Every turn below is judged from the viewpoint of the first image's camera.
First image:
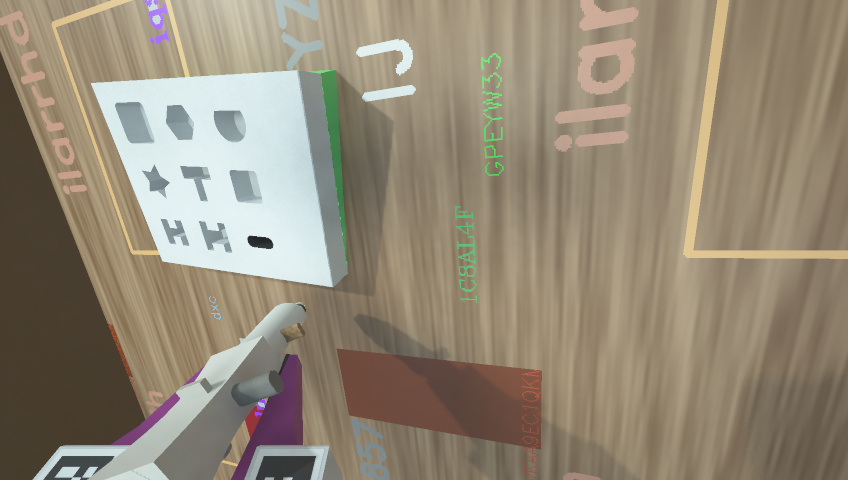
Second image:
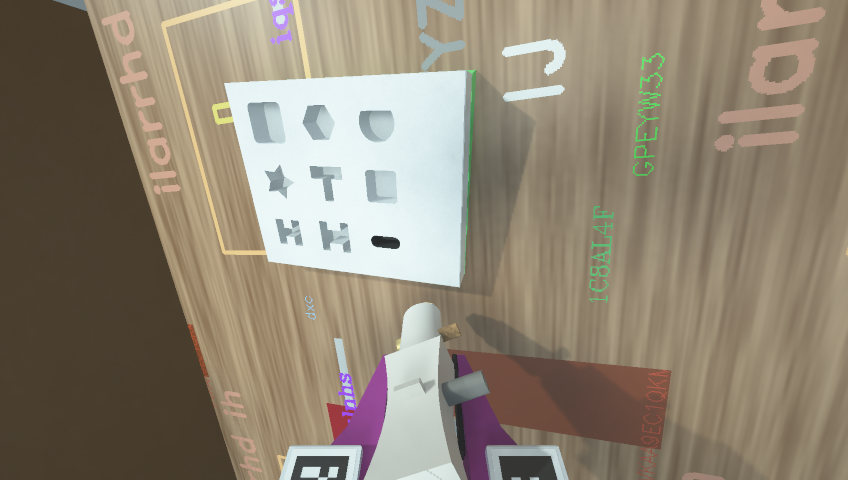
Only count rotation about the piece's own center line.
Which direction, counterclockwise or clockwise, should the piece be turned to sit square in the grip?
clockwise
